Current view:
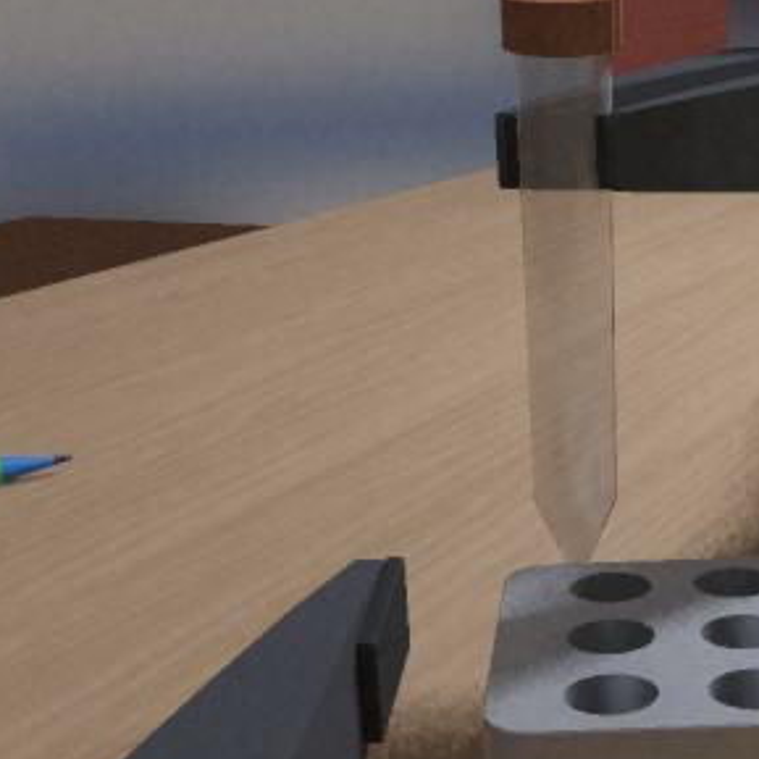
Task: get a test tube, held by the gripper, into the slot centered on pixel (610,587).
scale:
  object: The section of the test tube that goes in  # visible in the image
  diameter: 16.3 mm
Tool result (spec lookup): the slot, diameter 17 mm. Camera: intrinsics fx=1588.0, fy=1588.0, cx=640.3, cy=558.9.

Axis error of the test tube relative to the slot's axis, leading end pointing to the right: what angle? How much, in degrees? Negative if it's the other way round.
-1
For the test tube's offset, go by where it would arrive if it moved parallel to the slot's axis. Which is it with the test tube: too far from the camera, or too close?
Too close to the camera, 9 mm.
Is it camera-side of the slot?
Yes.
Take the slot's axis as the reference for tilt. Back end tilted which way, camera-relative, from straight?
Toward the camera.
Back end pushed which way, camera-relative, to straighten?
Away from the camera.
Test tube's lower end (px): (577,563)
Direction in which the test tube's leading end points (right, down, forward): [0.01, 0.88, 0.48]
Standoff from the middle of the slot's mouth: 9 mm
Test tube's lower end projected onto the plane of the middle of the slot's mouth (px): (579,604)
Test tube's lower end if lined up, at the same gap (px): (608,547)
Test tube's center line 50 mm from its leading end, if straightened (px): (565,314)
